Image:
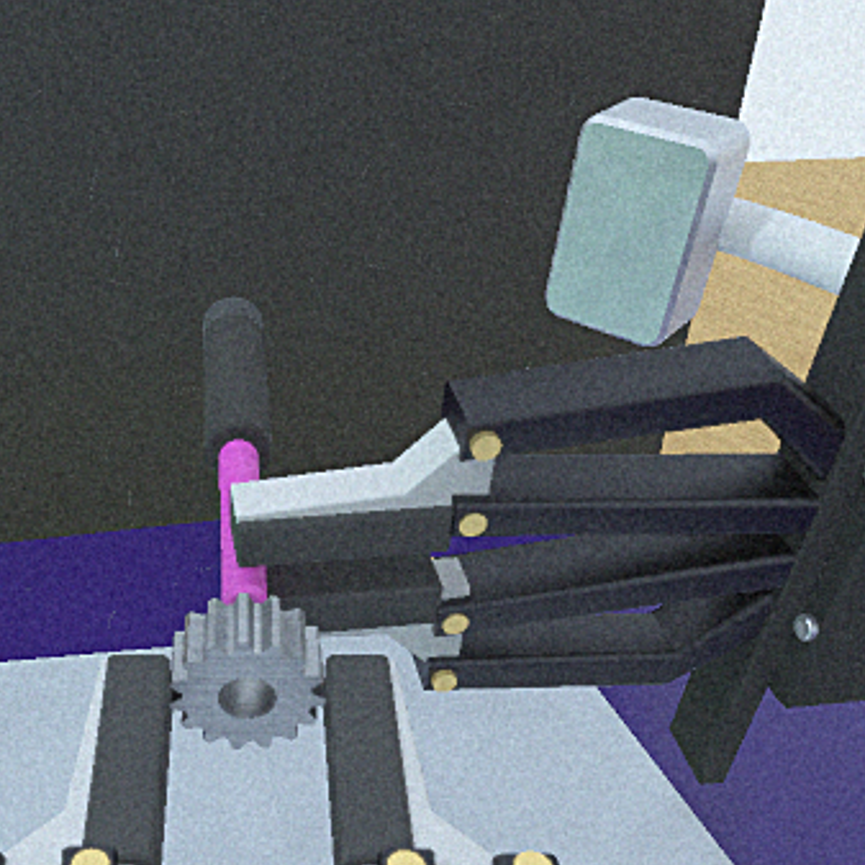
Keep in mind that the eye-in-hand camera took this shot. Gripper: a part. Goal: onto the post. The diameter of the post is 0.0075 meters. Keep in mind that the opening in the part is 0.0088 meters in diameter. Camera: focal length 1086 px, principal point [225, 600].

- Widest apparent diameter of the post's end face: 33 px
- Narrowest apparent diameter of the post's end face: 24 px
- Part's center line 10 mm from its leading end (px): [247, 696]
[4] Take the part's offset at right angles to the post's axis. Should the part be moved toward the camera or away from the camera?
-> away from the camera
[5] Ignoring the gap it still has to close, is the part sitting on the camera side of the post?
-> Yes
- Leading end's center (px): [247, 648]
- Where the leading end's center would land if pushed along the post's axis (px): [244, 593]
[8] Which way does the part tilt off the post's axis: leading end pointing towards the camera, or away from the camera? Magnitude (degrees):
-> 0°
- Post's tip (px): [245, 605]
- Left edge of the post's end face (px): [228, 605]
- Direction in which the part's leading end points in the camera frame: [0.02, -0.67, 0.75]
